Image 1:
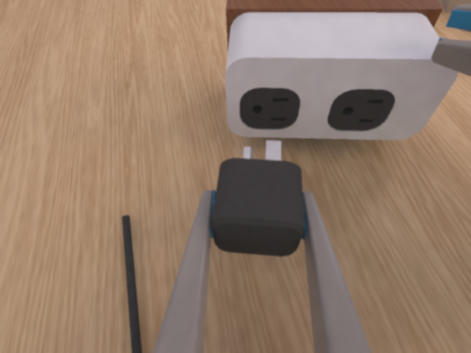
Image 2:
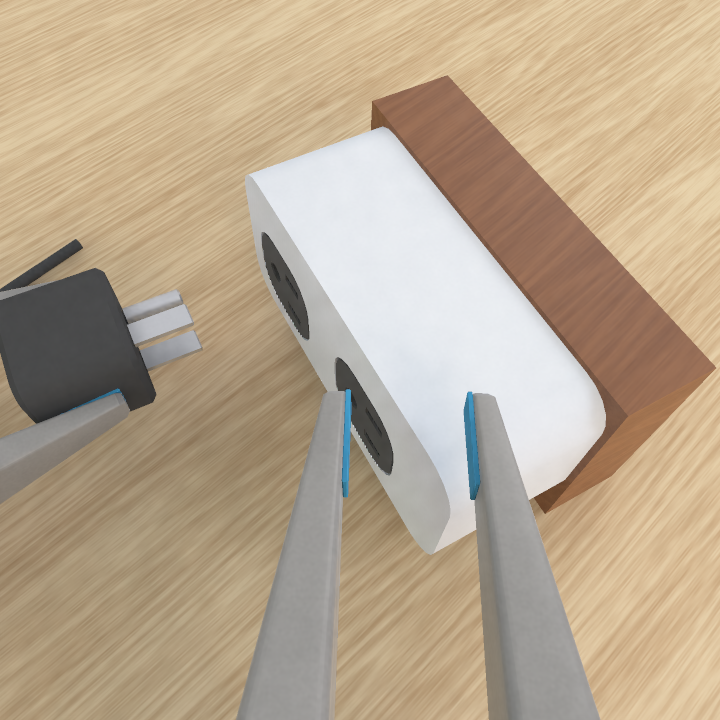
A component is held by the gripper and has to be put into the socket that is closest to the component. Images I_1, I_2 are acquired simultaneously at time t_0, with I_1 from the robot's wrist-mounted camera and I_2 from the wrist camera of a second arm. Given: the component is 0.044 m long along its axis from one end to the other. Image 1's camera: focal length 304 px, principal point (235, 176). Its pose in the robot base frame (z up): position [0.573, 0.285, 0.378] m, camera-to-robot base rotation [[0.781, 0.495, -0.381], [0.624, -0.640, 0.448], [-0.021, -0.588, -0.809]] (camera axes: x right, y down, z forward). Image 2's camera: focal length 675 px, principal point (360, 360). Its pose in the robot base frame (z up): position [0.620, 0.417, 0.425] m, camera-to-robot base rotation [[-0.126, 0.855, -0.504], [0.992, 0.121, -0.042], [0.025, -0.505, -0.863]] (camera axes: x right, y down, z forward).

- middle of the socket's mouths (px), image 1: (269, 110)
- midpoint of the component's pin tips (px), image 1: (260, 150)
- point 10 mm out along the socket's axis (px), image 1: (269, 124)
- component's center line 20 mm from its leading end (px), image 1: (258, 186)
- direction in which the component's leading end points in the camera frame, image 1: [0.09, -0.81, 0.58]
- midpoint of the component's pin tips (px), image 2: (188, 312)
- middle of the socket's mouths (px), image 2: (284, 287)
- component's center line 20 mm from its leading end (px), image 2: (115, 340)
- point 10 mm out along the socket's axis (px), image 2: (251, 301)
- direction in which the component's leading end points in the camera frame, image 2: [0.90, -0.37, 0.24]
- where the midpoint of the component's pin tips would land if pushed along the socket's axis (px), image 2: (278, 276)
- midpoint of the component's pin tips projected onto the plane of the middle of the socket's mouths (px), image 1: (260, 109)

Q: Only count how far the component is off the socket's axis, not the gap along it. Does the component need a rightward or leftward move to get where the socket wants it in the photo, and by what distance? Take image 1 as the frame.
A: Rightward, 4.2 mm

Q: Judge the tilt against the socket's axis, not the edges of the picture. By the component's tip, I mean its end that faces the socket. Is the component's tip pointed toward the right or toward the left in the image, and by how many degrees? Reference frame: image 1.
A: Toward the right, 2°

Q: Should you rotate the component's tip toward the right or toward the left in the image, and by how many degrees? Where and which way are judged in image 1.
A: Toward the left, 2°

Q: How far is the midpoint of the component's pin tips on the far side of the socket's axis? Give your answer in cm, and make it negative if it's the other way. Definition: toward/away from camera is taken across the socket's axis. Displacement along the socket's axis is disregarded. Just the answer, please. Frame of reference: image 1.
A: -0.04
